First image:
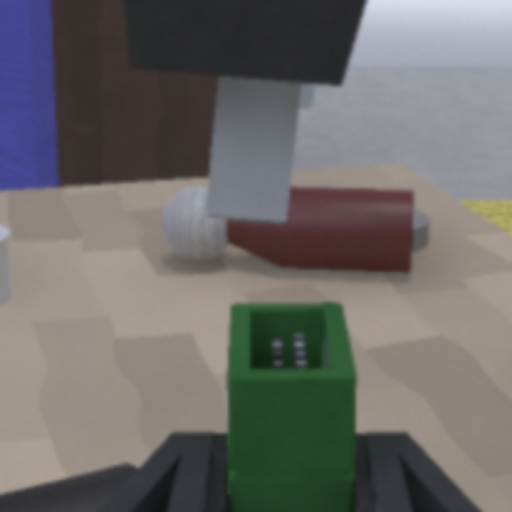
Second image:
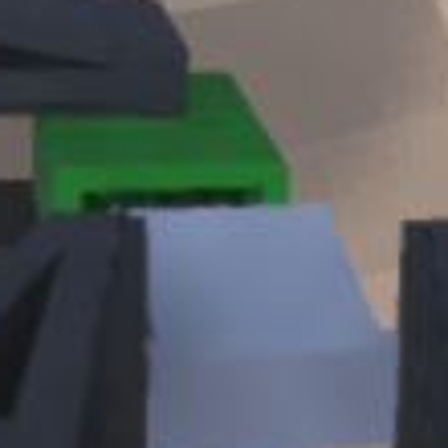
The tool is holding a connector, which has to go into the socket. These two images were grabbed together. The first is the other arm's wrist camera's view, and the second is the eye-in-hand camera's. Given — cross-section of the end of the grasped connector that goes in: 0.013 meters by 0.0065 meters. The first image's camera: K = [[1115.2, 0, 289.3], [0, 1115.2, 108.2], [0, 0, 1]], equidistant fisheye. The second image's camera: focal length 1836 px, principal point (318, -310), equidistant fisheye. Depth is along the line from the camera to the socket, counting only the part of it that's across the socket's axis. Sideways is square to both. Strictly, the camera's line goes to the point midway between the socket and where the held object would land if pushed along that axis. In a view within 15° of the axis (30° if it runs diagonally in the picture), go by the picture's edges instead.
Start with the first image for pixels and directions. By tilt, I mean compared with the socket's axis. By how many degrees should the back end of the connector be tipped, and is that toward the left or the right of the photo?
6°, toward the left.

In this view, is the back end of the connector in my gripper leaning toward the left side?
No

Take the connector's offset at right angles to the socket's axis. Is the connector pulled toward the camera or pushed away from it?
pushed

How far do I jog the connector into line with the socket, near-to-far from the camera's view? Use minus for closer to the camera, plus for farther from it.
-1.6 mm

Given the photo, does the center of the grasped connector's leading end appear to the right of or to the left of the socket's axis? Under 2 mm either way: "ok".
left

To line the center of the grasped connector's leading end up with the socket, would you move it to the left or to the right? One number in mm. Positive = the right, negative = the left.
3.7
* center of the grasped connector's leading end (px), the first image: (245, 197)
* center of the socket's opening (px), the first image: (289, 337)
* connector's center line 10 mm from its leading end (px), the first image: (257, 84)
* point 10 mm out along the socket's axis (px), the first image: (289, 230)
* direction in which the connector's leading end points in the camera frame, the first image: [-0.11, 0.97, 0.22]
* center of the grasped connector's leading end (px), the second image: (225, 248)
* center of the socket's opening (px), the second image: (172, 232)
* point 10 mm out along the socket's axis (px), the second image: (193, 286)
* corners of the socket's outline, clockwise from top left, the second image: (80, 190), (263, 185), (261, 271), (80, 278)
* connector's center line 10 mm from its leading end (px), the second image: (248, 324)
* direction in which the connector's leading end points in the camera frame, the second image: [-0.19, -0.19, 0.96]
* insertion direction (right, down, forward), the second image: [-0.22, -0.09, 0.97]
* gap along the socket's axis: 12.4 mm
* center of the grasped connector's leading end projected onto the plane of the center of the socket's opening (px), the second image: (195, 184)
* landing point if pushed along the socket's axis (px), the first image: (247, 331)

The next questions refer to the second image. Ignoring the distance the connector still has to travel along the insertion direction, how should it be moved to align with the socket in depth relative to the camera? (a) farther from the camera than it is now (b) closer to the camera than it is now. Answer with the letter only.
a
